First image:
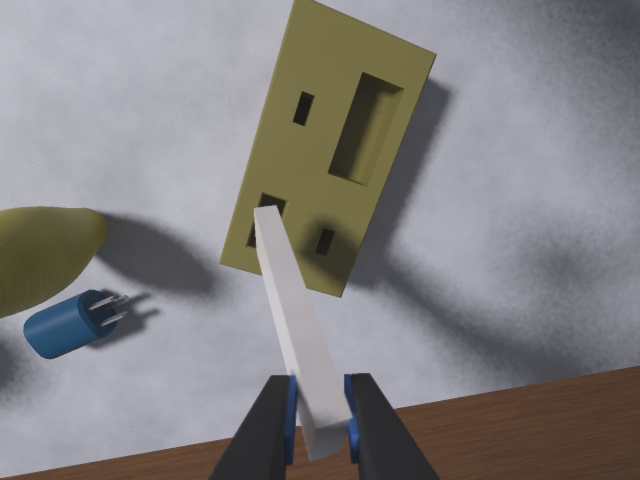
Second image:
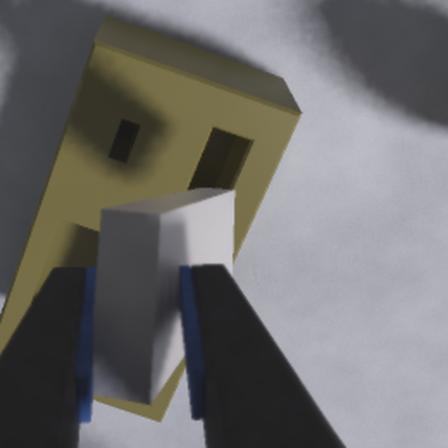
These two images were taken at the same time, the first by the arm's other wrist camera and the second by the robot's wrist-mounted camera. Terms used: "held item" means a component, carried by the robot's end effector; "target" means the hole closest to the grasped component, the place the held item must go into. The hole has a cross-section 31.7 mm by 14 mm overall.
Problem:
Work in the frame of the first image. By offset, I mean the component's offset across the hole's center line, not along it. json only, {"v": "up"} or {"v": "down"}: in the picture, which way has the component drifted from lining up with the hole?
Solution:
{"v": "up"}
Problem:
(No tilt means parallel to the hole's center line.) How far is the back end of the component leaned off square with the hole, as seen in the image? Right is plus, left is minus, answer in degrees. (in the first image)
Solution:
13°
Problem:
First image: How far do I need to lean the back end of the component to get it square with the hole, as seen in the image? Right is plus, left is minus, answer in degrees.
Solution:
-13°
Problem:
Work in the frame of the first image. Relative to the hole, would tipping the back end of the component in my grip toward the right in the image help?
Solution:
No
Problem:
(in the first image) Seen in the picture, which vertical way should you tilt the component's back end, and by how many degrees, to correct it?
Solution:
Up, 26°
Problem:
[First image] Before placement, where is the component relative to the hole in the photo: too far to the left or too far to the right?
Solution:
It's too far to the right.
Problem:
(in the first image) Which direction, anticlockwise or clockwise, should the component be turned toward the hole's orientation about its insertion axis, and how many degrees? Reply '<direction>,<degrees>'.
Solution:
clockwise,20
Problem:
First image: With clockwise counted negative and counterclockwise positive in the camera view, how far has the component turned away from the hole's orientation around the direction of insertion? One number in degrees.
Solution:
+20°
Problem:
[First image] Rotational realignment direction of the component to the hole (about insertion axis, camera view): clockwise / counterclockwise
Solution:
clockwise
